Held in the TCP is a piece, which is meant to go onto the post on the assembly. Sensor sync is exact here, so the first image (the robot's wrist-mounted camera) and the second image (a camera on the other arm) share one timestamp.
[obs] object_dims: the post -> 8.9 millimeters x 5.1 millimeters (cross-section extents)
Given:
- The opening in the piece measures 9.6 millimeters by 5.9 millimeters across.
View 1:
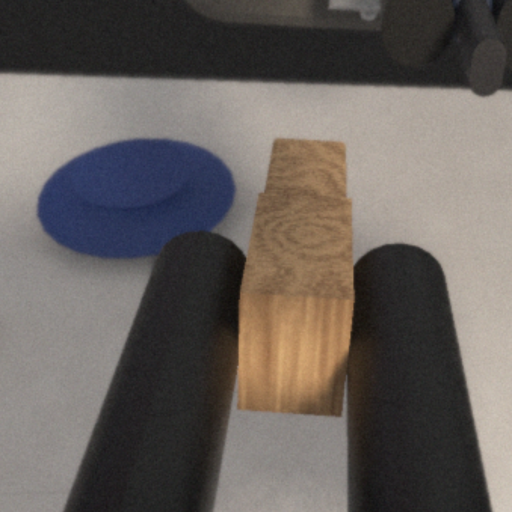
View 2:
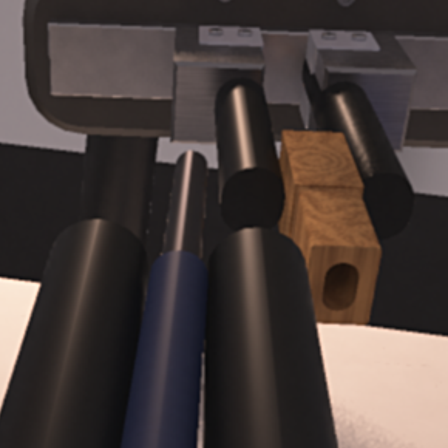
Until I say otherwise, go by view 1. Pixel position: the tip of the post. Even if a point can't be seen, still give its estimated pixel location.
[487, 68]
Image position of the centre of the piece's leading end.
[306, 184]
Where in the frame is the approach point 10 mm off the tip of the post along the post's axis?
[493, 87]
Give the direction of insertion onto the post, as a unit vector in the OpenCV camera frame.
[0.12, -0.55, 0.83]
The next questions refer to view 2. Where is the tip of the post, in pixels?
[191, 177]
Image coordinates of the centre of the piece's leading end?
[340, 287]
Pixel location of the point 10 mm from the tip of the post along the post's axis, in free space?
[193, 153]
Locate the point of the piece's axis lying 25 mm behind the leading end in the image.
[322, 222]
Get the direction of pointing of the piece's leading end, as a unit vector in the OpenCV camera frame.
[-0.05, 0.54, -0.84]
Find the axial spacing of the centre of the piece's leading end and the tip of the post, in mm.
3.2
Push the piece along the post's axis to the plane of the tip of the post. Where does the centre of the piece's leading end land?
[342, 296]
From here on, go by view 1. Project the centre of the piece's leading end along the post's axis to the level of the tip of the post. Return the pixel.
[308, 176]
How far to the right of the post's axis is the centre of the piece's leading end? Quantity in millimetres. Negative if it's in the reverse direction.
-29.0
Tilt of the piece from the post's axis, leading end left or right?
Left
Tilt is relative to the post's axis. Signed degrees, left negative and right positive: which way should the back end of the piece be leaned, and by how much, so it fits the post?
-3°
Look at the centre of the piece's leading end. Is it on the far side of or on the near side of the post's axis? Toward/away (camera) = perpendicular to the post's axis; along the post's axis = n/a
Far side
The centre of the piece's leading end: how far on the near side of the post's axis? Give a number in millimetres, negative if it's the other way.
-16.7
